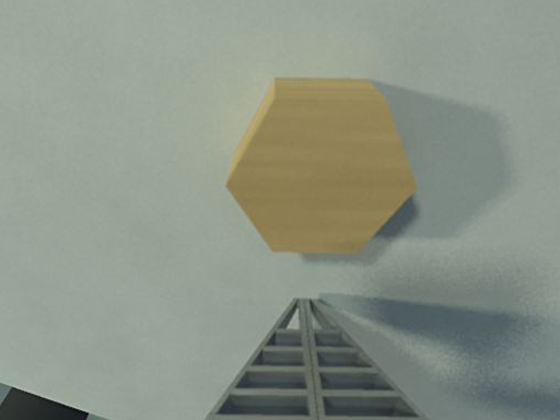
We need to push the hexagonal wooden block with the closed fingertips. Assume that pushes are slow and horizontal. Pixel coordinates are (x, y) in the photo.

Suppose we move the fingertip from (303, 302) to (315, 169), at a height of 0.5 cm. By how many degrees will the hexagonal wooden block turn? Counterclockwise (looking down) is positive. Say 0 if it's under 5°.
0
